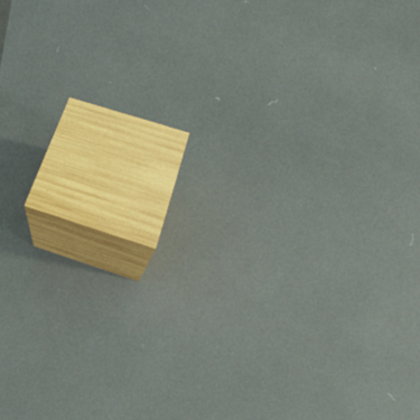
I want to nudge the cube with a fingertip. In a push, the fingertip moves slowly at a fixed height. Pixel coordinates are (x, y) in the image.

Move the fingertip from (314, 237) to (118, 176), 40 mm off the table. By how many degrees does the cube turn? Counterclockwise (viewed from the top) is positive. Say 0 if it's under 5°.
0
